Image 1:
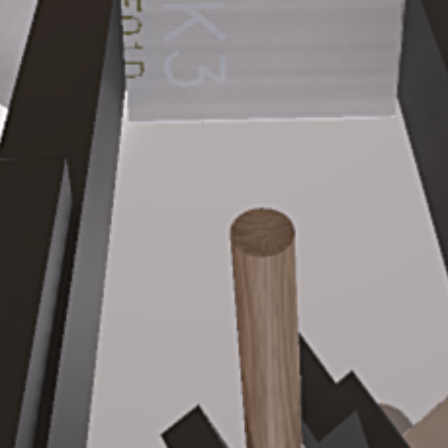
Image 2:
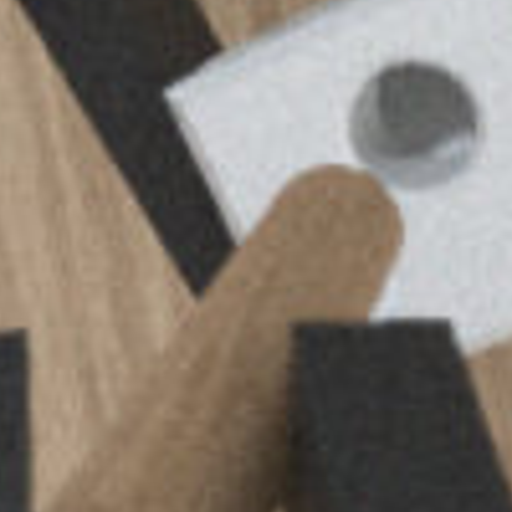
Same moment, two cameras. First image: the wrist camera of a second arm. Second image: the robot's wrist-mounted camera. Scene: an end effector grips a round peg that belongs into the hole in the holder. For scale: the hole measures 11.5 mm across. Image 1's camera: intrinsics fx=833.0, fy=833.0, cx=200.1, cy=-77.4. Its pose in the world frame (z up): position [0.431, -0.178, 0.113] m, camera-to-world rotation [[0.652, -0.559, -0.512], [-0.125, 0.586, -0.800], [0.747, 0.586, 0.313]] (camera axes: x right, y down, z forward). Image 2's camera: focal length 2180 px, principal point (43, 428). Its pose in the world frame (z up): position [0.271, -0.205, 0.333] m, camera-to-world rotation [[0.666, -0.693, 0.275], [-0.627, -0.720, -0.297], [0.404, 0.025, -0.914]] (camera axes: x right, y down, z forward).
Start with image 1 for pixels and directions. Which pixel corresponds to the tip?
(262, 231)
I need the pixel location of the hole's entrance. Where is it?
(269, 78)
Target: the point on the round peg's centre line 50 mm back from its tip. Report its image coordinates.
(273, 434)
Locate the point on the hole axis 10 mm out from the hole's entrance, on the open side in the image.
(267, 135)
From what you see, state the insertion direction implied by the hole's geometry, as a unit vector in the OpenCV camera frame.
[-0.02, -0.92, -0.38]
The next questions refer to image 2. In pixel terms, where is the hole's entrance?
(409, 129)
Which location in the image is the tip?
(334, 231)
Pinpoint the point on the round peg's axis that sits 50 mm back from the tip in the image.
(190, 474)
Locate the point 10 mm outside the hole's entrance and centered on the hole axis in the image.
(386, 155)
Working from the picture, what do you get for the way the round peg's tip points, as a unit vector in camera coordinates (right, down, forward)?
[0.28, -0.35, 0.90]
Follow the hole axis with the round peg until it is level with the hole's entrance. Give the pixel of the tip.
(410, 144)
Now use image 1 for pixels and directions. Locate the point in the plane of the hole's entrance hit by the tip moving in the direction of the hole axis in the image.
(265, 74)
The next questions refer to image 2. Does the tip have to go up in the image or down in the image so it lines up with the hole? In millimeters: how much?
up, 1.3 mm
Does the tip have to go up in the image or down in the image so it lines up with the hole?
up
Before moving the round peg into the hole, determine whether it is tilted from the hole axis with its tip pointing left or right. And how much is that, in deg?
left, 3.8 degrees
